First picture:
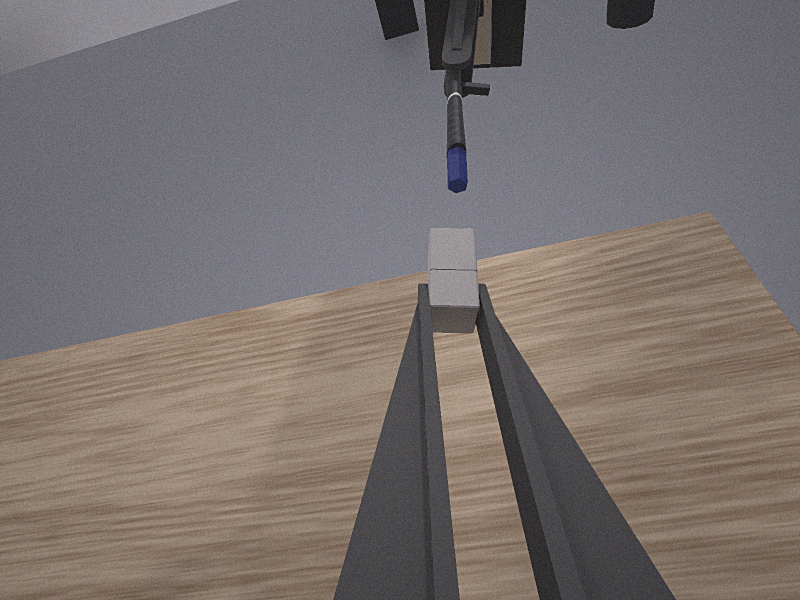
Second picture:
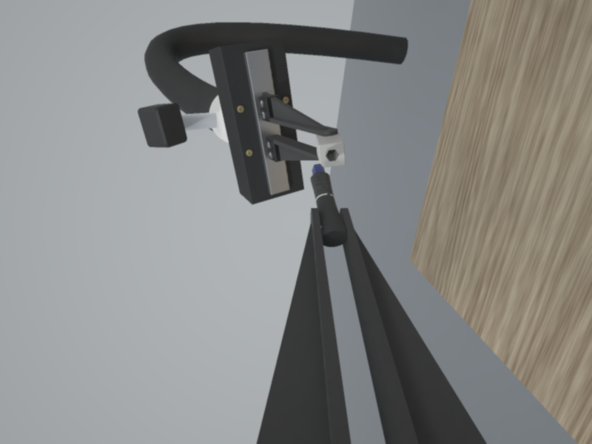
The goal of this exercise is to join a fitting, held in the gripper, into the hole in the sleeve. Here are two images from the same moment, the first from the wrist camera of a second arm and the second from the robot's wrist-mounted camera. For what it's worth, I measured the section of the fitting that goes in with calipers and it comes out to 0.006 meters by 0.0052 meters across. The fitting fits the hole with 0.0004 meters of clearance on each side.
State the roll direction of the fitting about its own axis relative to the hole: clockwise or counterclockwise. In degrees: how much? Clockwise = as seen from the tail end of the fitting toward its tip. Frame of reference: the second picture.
Counterclockwise, 4°
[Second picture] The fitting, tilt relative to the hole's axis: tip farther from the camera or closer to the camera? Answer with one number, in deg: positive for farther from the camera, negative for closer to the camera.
0
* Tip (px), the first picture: (457, 186)
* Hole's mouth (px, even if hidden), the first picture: (450, 243)
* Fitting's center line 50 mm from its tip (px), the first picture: (453, 80)
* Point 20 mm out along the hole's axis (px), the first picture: (449, 192)
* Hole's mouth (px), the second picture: (332, 155)
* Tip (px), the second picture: (317, 168)
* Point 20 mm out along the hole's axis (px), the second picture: (337, 167)
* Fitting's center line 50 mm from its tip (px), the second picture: (328, 213)
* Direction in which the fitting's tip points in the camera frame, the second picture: [-0.02, -0.45, 0.89]
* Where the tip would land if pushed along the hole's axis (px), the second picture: (315, 160)
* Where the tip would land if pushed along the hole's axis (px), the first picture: (459, 222)
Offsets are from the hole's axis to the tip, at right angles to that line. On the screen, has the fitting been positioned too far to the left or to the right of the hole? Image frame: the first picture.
It has been positioned too far to the right.
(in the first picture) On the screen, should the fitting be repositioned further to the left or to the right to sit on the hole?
It should be repositioned further to the left.
